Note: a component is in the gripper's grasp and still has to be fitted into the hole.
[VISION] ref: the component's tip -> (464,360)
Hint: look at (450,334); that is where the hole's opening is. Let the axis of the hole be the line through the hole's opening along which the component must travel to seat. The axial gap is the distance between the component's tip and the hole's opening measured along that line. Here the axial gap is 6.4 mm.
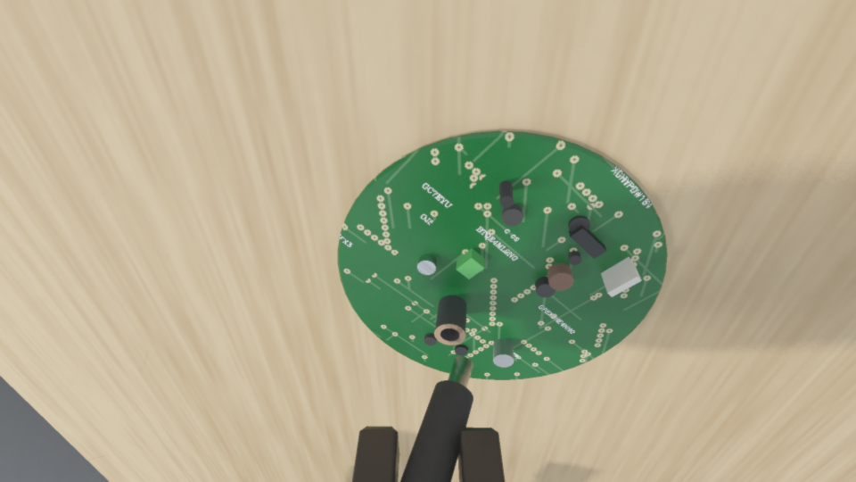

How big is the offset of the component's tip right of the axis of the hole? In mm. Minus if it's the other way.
5
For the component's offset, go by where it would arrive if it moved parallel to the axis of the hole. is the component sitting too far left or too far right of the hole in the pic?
too far right
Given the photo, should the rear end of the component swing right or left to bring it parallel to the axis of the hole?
right
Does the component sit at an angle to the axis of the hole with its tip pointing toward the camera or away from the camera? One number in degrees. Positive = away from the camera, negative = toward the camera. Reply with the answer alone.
0
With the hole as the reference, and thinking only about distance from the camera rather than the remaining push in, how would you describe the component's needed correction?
Closer to the camera
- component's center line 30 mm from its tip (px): (431,463)
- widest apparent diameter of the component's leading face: 14 px
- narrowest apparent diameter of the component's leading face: 8 px
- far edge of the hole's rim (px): (449,341)
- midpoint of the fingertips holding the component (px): (428,437)
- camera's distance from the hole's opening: 12.4 cm
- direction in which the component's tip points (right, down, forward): [0.32, -0.57, 0.76]
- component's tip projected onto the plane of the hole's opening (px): (465,342)
